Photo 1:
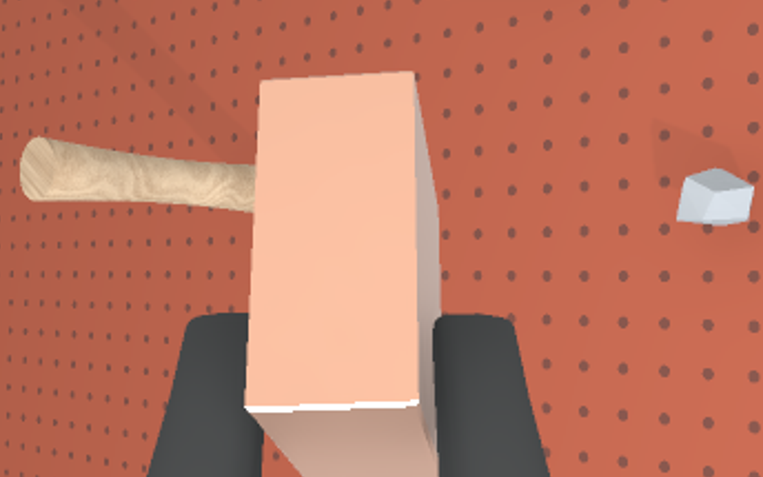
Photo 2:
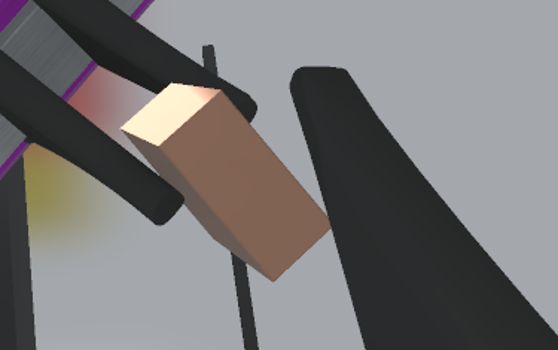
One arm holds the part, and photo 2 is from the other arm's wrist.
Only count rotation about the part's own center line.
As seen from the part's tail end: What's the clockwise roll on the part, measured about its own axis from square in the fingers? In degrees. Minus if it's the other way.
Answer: -8
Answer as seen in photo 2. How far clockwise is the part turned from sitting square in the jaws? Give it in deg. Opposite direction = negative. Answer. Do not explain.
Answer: +8
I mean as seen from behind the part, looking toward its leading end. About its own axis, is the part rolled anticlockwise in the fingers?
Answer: Yes
